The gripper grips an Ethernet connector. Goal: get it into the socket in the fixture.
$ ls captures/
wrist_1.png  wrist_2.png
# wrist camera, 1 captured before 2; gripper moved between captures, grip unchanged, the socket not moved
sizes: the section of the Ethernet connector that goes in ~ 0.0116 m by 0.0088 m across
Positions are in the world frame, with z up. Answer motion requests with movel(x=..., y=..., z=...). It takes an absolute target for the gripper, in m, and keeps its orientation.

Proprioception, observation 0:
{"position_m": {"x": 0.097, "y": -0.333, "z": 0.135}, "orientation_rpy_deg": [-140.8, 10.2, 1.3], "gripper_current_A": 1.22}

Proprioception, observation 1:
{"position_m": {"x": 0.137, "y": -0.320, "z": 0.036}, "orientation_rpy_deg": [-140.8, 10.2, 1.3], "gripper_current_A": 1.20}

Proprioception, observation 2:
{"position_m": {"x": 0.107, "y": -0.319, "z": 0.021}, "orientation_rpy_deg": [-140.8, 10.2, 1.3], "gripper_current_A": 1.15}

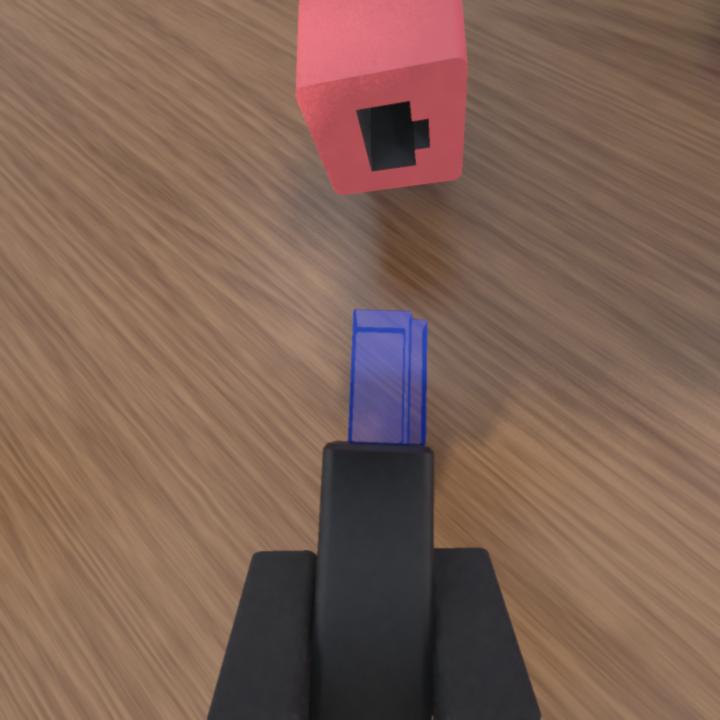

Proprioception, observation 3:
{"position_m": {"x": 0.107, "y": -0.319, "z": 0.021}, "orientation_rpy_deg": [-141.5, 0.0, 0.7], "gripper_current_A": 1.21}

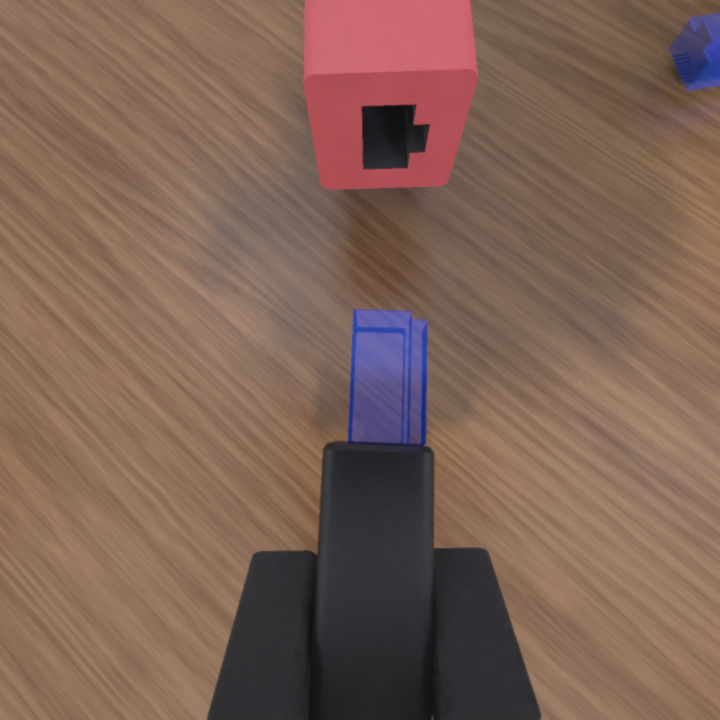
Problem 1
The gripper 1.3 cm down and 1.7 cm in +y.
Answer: movel(x=0.107, y=-0.302, z=0.008)
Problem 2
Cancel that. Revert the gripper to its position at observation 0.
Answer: movel(x=0.097, y=-0.333, z=0.135)
